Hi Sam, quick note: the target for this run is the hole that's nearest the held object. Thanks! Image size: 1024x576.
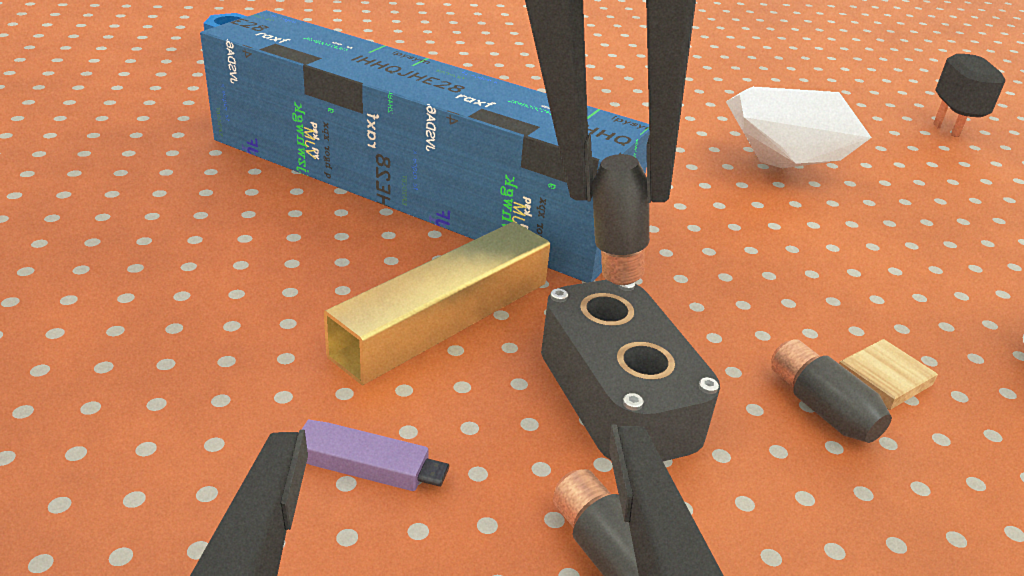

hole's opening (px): (607, 308)
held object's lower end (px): (623, 276)
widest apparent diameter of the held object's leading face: 30 px
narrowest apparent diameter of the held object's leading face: 17 px
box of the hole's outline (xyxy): [586, 296, 628, 321]
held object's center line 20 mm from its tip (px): (621, 224)
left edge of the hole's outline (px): (586, 305)
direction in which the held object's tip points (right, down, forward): [0.10, 0.82, 0.57]
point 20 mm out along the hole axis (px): (616, 258)
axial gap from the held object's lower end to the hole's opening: 12.4 mm
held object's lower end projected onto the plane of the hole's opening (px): (617, 307)
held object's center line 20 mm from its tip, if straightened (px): (633, 224)
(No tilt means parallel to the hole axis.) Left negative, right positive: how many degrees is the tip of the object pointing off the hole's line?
10°
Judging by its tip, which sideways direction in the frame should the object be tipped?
Left
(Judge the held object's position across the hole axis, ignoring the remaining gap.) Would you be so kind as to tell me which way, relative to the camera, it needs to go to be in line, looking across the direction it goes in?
Toward the camera
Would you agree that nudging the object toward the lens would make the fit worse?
No
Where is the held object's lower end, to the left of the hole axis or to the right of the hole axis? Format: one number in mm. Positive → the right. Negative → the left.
3.4
